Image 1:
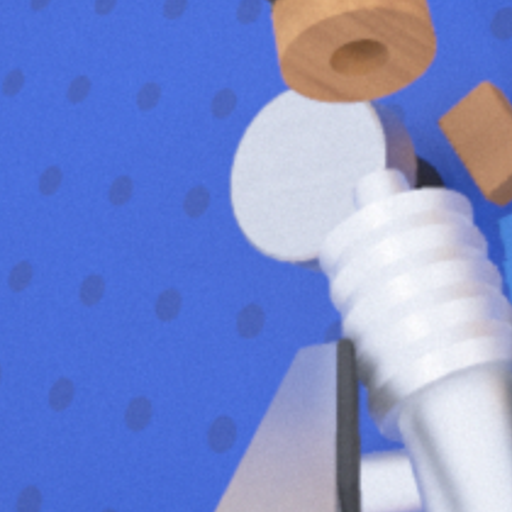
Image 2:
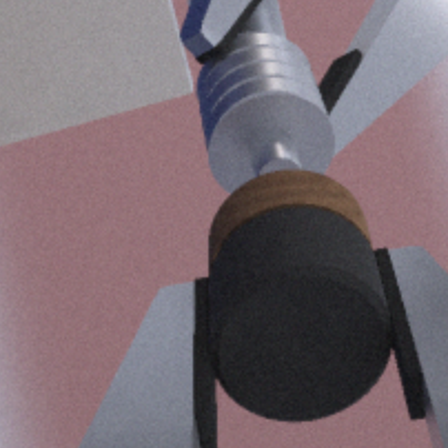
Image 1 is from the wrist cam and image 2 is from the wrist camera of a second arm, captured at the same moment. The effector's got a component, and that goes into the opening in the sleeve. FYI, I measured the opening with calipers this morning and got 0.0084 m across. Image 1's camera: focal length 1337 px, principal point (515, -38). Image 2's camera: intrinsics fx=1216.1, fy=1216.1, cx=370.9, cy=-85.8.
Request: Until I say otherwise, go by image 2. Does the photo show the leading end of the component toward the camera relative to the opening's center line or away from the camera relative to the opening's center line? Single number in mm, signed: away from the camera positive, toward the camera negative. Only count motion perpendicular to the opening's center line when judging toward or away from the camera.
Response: 1.3
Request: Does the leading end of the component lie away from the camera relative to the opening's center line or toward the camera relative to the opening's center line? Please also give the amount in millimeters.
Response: 1.3 mm away
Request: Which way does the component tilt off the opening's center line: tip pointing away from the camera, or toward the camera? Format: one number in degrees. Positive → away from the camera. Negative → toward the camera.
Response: 6
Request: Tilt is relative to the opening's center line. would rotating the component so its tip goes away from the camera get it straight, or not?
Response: no
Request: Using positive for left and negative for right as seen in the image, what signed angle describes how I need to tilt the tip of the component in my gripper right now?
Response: 4°
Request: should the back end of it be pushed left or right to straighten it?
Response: right
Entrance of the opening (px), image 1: (359, 57)
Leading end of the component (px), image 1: (377, 184)
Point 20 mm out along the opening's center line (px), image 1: (385, 180)
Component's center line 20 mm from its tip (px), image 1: (427, 319)
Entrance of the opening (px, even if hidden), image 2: (288, 241)
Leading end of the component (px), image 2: (279, 178)
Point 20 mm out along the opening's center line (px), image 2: (279, 170)
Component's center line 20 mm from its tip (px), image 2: (261, 110)
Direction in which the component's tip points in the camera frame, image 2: [0.22, 0.38, -0.90]
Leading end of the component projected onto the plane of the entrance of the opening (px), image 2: (289, 249)
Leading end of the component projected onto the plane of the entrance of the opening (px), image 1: (352, 62)
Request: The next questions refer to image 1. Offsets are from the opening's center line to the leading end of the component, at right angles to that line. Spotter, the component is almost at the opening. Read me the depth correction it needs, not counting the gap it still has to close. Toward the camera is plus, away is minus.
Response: +0.7 mm
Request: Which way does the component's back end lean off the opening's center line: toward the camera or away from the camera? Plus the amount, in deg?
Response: 0 degrees
